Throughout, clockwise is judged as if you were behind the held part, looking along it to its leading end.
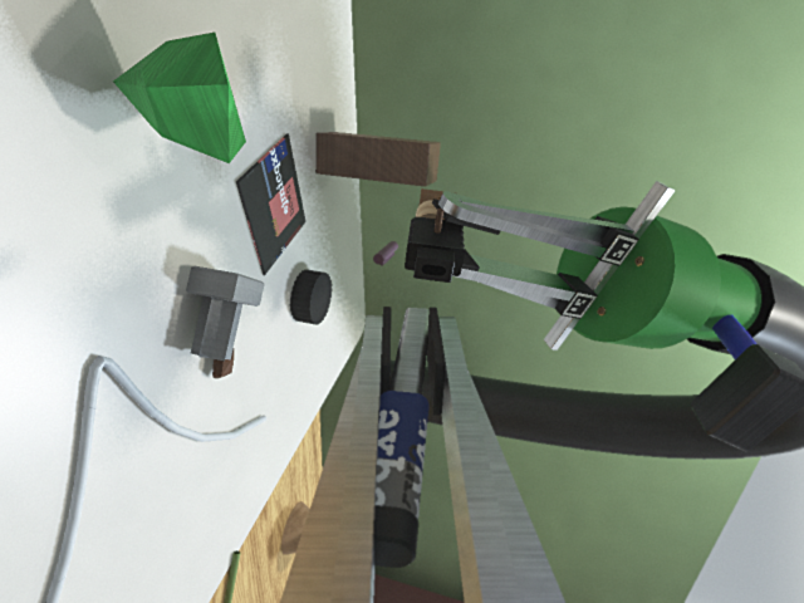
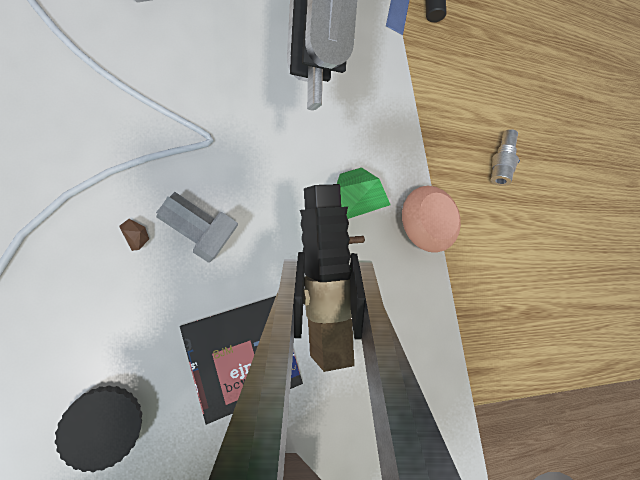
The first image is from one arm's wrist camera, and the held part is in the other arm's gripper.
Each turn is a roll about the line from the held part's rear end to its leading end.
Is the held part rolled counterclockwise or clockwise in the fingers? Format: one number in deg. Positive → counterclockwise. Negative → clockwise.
-17
